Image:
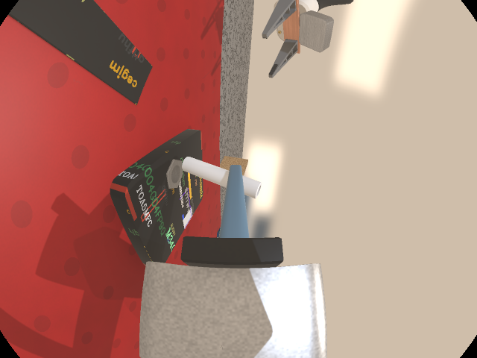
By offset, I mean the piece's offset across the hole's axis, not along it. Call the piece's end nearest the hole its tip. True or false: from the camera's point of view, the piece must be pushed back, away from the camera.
True
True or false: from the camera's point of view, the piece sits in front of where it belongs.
True
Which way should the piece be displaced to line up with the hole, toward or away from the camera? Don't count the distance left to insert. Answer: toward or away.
away
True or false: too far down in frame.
False
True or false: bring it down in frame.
True
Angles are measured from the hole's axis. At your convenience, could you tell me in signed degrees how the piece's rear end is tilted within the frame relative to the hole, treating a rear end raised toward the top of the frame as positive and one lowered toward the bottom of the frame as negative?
-10°
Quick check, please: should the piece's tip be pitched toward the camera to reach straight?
Yes
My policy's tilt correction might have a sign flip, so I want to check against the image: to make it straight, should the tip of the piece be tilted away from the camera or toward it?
The tip should be tilted toward the camera.
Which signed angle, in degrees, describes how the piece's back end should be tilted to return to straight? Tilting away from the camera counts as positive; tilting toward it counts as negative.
+8°
